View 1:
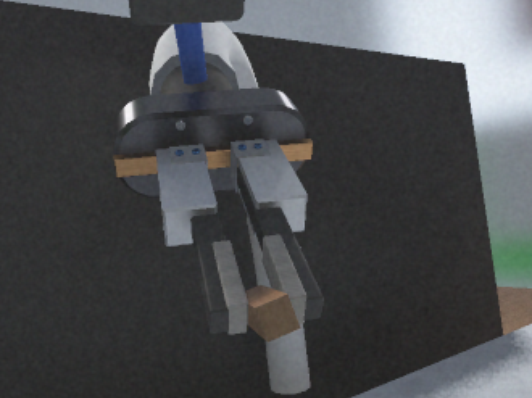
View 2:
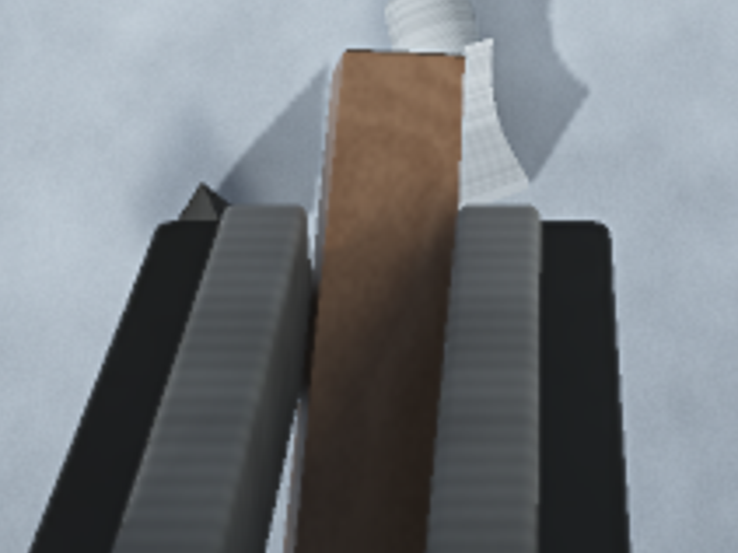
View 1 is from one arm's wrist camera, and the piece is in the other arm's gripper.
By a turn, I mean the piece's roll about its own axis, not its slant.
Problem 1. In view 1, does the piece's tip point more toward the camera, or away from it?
toward

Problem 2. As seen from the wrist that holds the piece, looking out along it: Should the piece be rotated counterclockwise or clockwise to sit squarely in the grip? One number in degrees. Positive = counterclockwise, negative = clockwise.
14

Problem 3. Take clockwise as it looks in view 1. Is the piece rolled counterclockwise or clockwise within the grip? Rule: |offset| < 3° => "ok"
counterclockwise

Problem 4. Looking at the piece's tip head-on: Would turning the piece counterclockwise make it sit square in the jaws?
no
